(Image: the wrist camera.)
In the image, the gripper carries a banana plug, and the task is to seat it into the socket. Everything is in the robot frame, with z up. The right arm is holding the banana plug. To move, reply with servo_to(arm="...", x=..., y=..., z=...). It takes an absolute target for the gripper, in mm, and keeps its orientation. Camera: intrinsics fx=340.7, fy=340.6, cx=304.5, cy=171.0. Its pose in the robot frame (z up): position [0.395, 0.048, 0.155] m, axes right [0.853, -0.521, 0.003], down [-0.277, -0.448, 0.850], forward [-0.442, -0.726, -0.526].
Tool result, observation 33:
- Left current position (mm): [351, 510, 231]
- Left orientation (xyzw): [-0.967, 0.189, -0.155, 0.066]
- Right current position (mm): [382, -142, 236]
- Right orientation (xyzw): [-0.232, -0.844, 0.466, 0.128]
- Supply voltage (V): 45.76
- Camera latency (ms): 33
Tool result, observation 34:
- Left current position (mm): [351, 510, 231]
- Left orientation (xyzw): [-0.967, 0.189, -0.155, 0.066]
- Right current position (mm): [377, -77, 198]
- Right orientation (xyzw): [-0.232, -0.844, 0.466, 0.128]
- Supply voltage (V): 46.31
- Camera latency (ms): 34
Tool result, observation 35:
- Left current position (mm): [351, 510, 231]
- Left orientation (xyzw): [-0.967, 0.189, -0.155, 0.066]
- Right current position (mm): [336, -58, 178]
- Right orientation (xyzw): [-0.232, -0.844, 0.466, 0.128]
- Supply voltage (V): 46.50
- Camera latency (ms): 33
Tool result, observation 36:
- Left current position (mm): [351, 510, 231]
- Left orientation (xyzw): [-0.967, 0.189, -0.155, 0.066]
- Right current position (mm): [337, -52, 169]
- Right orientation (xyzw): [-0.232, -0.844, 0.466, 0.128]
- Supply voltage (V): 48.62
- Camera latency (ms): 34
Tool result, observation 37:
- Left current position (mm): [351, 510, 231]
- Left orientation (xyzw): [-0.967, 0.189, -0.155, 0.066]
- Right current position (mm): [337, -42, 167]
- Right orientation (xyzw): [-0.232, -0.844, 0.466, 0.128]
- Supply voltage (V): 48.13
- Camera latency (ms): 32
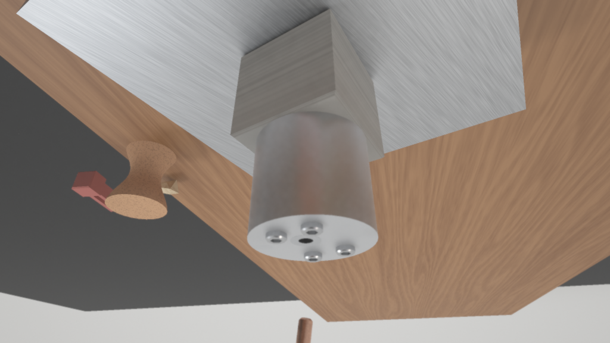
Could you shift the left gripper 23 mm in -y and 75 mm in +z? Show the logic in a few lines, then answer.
Now at [351, 510, 231]
Move by [0, -23, 75]
x: 351 + 0 = 351
y: 510 - 23 = 487
z: 231 + 75 = 306
=> servo_to(arm="left", x=351, y=487, z=306)
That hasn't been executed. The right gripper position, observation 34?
[377, -77, 198]
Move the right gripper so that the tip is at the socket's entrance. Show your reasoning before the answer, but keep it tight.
Now at [337, -42, 167]
Move by [2, 4, -21]
x: 337 + 2 = 339
y: -42 + 4 = -38
z: 167 - 21 = 146
=> servo_to(arm="right", x=339, y=-38, z=146)
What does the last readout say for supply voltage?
48.13 V
